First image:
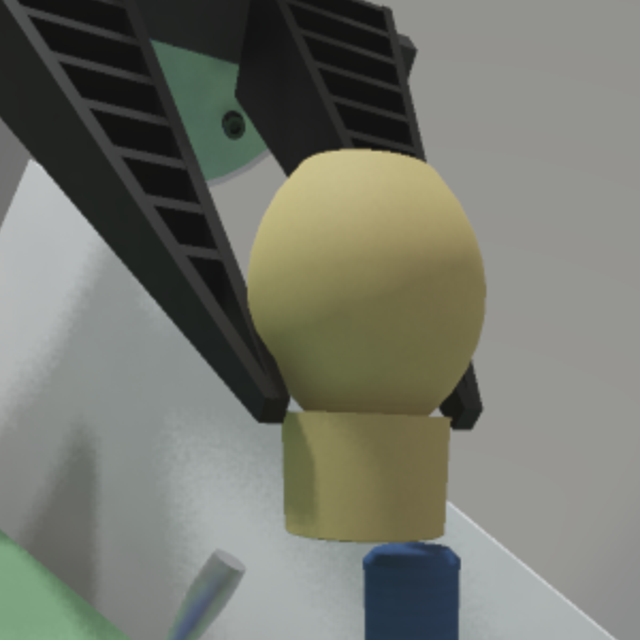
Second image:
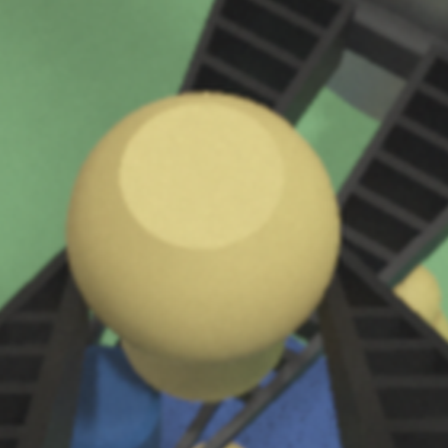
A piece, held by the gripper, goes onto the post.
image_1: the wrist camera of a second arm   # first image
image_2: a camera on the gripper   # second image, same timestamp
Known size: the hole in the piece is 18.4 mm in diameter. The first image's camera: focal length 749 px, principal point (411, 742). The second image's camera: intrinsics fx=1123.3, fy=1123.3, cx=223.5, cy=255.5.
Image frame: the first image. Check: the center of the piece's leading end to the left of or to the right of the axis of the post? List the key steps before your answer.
Leading end at (365, 531), post at (411, 549)
Gap along the axis ≈ 5.4 mm
Pushed straight on, it lands at (366, 567)
Its miss has a component of 45.5 px to the left
Scale that way ≈ 6.11 px/mm
Offset = 45.5 / 6.11 = 7.4 mm
Answer: left
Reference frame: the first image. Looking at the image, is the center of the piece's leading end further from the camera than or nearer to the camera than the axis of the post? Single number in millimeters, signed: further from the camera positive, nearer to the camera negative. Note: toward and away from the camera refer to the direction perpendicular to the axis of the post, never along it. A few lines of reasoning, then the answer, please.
The first image: leading end at (365, 531), post at (411, 549)
The second image: leading end at (204, 321), post at (101, 397)
Let g be the gap along the axis, d the offset away from the first image's camera, and s the offset to the right in the first image
s ≈ -7.5 mm
In the first image it looks 2.6 mm out along the axis: 0.98 g + 0.18 d = 2.6
In the second image it looks 8.3 mm out along the axis: 0.29 g - 0.73 d + 0.62 s = 8.3
Solving: g = 5.5 mm, d = -15.6 mm
Answer: -15.6
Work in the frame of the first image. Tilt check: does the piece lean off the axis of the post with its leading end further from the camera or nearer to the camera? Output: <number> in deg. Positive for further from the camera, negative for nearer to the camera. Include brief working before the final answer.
If it were straight, the piece would be seen about 81° from end-on
It's seen about 83° from end-on
Its rear end leans 83 - 81 = 2° further from the camera, so its leading end points nearer to the camera
Answer: -2
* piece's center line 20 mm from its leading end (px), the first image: (366, 385)
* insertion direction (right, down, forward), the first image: [0.00, 0.91, 0.42]
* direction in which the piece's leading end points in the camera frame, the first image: [-0.04, 0.92, 0.39]
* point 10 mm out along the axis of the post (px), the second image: (98, 375)
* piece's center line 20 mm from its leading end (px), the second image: (203, 265)
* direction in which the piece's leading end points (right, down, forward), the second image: [-0.01, 0.40, 0.92]
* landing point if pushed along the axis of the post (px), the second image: (202, 334)
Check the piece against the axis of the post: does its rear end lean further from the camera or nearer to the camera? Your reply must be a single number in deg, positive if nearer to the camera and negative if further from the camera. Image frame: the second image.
0
